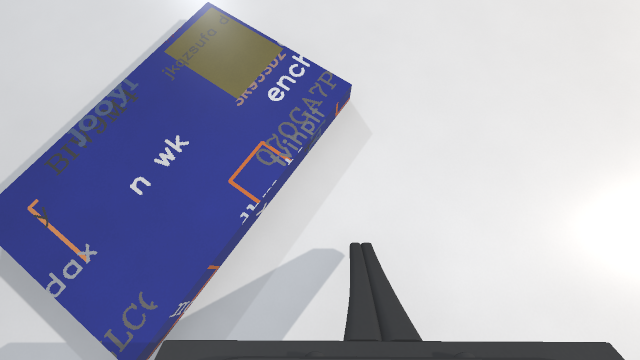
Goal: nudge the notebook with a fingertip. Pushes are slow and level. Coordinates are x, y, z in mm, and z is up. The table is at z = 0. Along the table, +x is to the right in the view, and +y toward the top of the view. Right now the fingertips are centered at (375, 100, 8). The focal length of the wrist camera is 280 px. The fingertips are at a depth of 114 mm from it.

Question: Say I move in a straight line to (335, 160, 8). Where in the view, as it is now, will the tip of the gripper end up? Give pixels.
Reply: (270, 116)

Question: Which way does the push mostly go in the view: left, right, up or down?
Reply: up

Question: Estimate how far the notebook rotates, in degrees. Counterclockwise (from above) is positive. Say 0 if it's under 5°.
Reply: 16
